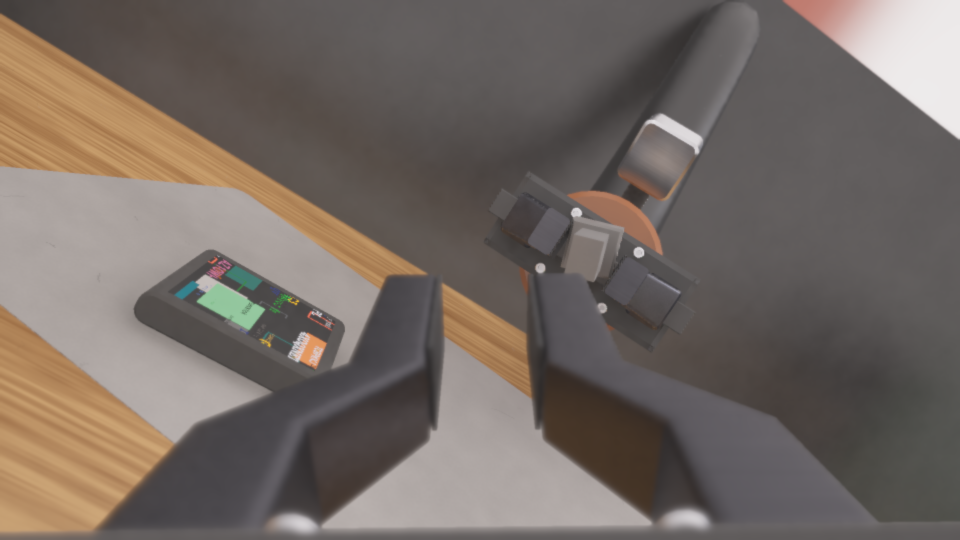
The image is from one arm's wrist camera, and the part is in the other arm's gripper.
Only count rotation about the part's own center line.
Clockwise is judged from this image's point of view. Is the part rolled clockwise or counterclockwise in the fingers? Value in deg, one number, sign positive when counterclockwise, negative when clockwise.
18

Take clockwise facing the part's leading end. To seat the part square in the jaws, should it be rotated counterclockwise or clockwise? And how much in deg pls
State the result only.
Clockwise, 18°

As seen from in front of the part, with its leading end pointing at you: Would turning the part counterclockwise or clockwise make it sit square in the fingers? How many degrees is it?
Clockwise, 18°
